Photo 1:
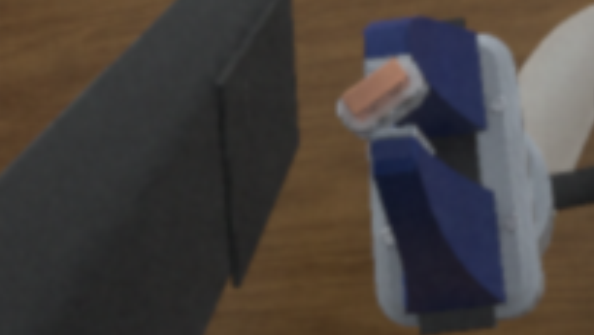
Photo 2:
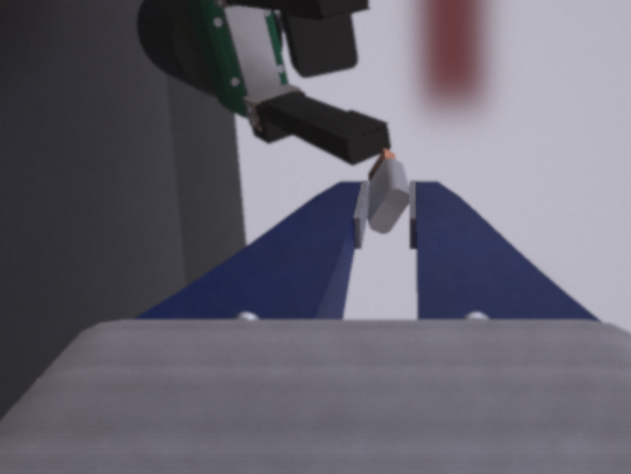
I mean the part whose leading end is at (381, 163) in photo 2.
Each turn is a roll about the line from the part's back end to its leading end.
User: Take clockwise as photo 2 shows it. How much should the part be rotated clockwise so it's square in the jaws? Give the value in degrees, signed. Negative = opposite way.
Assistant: -32
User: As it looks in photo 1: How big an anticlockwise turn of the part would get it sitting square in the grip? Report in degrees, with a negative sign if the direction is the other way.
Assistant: -32
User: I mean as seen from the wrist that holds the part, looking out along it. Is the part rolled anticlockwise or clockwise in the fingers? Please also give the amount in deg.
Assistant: Clockwise, 32°
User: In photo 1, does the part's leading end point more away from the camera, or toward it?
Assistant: Toward
